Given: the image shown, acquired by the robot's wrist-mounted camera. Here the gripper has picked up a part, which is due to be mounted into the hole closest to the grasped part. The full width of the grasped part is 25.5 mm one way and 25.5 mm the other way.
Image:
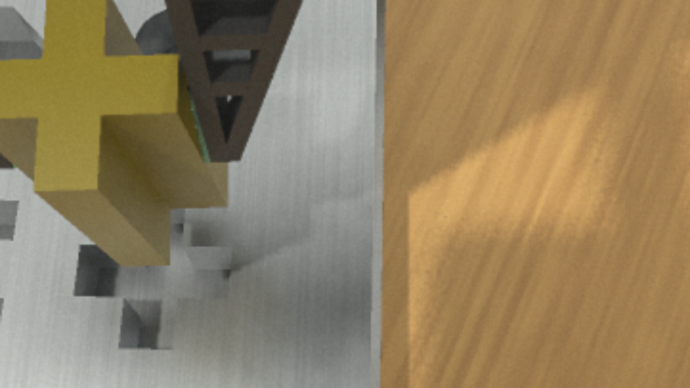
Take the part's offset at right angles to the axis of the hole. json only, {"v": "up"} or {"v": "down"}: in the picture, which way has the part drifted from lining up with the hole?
{"v": "up"}

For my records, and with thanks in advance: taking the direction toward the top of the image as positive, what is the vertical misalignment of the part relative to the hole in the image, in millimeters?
+7.0 mm

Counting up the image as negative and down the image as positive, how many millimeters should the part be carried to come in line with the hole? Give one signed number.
+7.0 mm

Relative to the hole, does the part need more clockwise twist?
Yes.

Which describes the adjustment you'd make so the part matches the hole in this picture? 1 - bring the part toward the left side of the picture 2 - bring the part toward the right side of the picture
1

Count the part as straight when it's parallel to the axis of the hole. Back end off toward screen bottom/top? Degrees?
Toward screen bottom, 5.1°
